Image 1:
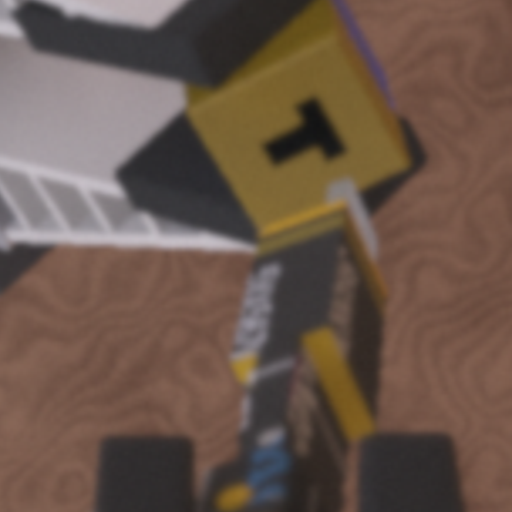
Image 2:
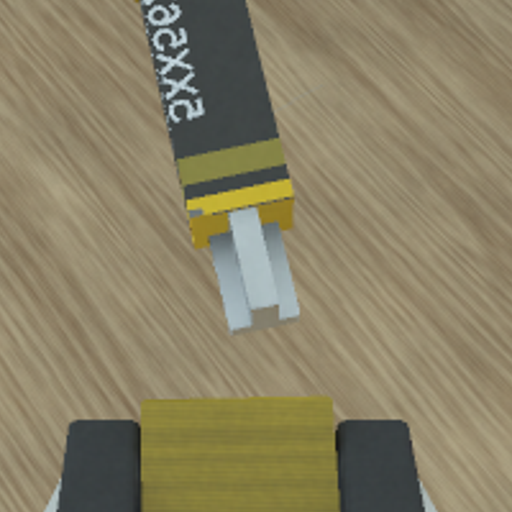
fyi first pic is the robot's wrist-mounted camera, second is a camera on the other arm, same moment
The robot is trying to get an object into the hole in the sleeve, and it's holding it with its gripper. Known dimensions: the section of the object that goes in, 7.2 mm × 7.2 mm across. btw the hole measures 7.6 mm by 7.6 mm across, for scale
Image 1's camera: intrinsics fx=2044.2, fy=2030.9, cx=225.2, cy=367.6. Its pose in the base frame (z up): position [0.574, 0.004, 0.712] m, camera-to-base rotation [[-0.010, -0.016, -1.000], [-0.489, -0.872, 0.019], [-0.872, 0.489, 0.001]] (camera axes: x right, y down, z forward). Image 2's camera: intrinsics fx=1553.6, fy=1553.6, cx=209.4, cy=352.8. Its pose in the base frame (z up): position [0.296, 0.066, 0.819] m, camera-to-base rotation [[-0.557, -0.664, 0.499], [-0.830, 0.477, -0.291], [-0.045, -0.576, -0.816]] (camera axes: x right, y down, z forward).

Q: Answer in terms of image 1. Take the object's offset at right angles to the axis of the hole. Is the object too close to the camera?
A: No.
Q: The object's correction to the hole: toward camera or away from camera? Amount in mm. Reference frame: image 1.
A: Toward camera, 3.4 mm.
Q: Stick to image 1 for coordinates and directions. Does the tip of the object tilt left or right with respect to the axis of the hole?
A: right
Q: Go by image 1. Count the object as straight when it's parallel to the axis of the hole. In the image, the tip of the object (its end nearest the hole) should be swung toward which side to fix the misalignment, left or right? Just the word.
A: left
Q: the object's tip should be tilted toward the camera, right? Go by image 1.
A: yes
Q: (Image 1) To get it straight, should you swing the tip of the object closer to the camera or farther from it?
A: closer
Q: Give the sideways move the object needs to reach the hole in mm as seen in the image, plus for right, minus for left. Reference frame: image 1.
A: -1.5 mm
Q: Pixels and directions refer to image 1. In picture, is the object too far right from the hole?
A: Yes
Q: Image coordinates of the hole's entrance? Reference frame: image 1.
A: (299,140)
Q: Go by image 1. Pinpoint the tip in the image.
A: (330,219)
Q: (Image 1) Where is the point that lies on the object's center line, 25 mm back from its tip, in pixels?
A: (314,328)
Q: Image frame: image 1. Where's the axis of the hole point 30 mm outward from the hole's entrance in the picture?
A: (328,291)
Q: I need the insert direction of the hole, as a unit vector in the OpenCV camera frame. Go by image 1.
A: [-0.06, -0.55, 0.83]
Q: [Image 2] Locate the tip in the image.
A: (265,318)
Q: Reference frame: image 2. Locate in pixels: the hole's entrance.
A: (232,428)
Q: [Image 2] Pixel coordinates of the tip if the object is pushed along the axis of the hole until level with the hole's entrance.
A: (270,429)
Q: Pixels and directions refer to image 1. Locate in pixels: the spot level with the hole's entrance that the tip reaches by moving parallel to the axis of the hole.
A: (319,165)
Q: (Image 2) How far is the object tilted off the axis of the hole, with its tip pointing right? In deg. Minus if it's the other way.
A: +10
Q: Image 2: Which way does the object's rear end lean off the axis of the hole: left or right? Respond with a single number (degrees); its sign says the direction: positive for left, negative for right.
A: +10
